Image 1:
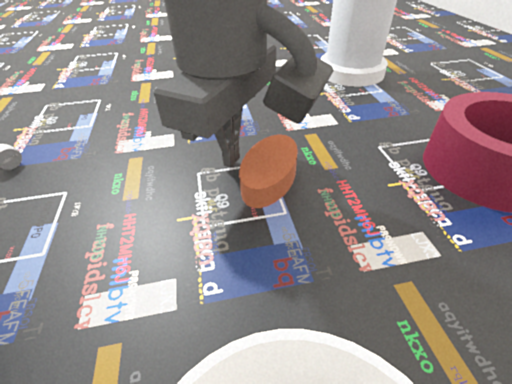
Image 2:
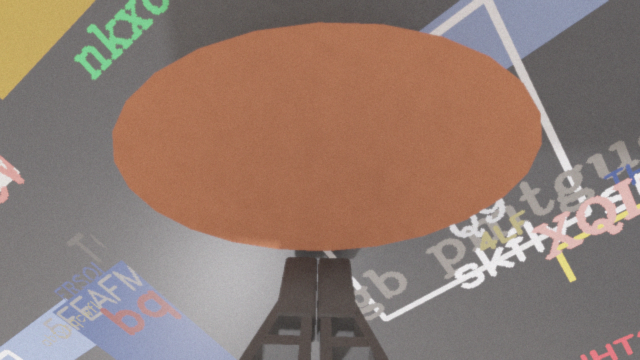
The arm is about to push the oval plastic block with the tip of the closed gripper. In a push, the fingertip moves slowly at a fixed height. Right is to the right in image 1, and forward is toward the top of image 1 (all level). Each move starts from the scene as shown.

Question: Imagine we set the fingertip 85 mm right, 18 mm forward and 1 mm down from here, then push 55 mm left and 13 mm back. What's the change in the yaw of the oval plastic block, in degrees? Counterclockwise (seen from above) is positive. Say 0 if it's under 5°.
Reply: 33

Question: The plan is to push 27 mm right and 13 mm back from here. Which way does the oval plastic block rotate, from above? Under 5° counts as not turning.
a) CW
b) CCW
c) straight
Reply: c

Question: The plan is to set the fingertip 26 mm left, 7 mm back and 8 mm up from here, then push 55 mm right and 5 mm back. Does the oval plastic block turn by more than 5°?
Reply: Yes.
